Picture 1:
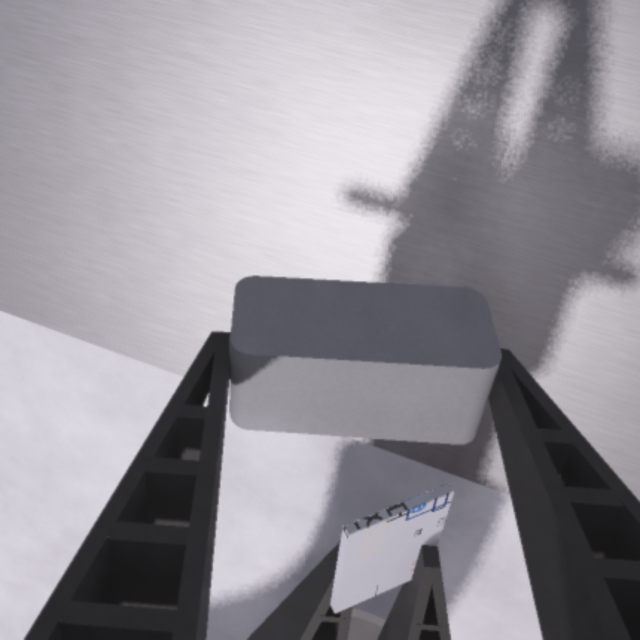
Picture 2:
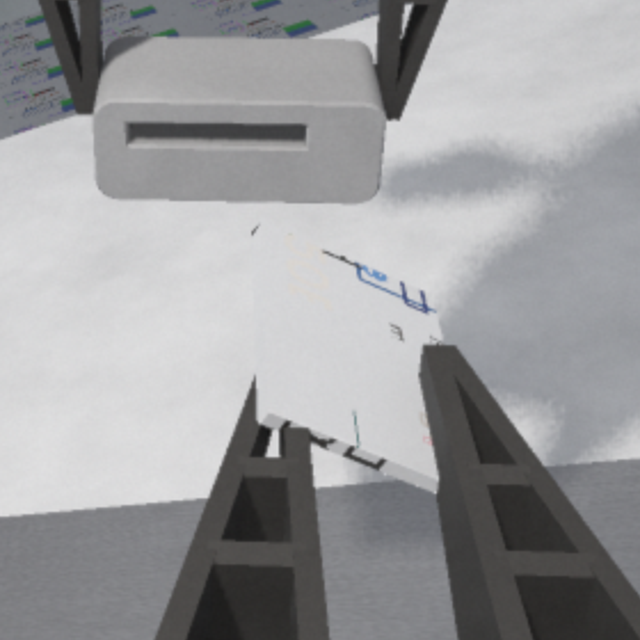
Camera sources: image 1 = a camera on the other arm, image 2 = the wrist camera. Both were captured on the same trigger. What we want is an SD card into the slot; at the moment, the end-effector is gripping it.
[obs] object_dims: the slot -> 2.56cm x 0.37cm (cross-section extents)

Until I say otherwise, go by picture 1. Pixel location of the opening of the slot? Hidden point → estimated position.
(332, 409)

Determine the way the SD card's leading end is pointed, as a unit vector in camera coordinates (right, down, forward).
[-0.01, -0.80, -0.60]

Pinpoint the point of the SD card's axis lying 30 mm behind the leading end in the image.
(381, 583)

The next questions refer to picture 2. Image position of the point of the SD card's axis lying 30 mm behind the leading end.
(368, 445)

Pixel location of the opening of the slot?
(216, 136)

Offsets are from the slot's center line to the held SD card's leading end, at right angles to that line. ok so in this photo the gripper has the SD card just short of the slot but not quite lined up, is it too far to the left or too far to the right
too far to the right

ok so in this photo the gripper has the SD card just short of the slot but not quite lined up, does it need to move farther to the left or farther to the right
farther to the left

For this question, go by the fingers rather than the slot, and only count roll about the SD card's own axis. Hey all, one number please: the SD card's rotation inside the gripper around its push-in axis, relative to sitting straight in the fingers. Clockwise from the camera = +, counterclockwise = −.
27°

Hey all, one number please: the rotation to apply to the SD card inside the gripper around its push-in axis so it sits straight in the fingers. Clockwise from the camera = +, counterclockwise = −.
-27°

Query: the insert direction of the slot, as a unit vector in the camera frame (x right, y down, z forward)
[0.05, -0.51, 0.86]

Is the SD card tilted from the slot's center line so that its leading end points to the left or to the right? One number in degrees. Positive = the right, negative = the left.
0

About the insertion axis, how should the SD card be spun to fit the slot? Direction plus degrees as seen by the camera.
CCW 27°

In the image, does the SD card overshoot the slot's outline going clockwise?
Yes.

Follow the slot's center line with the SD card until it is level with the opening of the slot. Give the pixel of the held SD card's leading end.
(325, 136)

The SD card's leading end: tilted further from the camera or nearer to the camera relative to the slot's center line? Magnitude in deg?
Further, 1 degree

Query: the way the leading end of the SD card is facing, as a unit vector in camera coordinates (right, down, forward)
[0.05, -0.50, 0.87]

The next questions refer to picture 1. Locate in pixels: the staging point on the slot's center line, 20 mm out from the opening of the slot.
(323, 474)

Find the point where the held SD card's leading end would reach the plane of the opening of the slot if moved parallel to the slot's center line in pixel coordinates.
(423, 416)

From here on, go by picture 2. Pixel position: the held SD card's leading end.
(342, 262)

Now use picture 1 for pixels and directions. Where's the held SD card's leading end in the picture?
(399, 508)

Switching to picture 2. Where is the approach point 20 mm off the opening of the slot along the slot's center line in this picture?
(215, 217)

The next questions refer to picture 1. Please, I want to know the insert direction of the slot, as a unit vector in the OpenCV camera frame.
[0.00, -0.79, -0.61]

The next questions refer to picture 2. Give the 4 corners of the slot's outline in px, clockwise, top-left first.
(127, 123), (307, 126), (305, 148), (128, 145)
